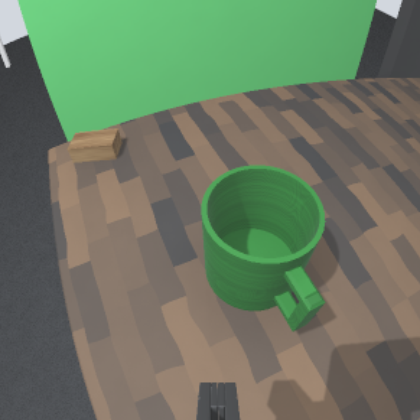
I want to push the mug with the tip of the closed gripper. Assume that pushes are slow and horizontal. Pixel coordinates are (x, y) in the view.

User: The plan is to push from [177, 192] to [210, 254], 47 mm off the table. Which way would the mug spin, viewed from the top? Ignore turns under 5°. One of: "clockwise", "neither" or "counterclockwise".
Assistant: counterclockwise
